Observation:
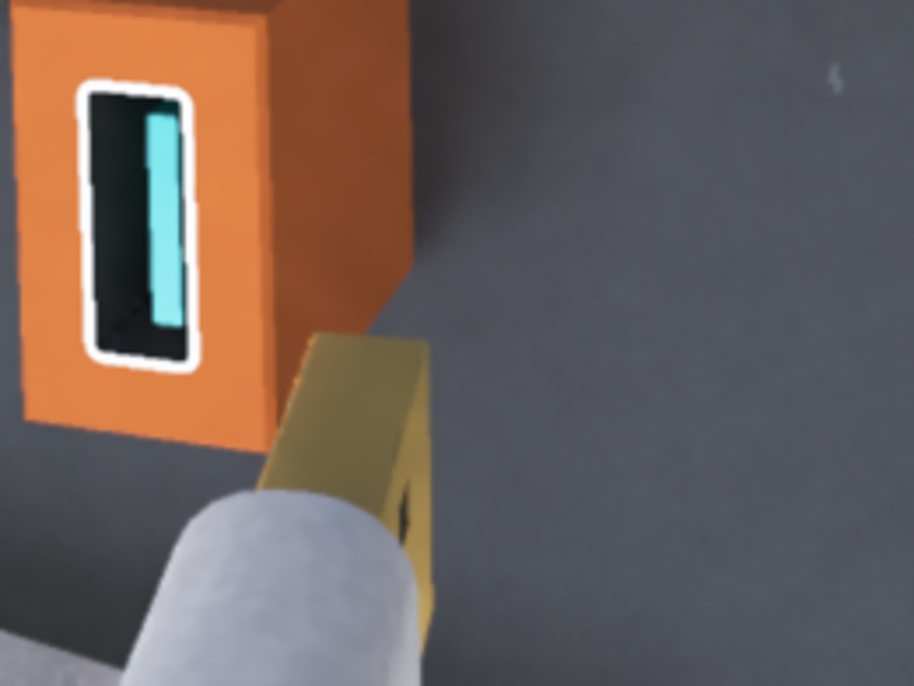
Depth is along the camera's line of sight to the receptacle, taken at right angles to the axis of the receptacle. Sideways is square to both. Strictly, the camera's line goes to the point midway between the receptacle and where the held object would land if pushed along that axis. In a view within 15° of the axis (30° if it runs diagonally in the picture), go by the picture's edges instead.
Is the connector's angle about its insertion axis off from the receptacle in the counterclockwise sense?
No.
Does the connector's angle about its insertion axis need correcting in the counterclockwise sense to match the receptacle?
Yes.
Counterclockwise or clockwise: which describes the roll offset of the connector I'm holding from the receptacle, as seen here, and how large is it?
Clockwise, 2°.
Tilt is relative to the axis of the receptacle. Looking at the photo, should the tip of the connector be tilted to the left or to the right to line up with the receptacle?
To the right.
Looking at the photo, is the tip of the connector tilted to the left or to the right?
To the left.
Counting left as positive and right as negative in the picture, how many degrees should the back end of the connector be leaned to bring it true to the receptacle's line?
11°
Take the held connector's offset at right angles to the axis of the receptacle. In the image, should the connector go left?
Yes
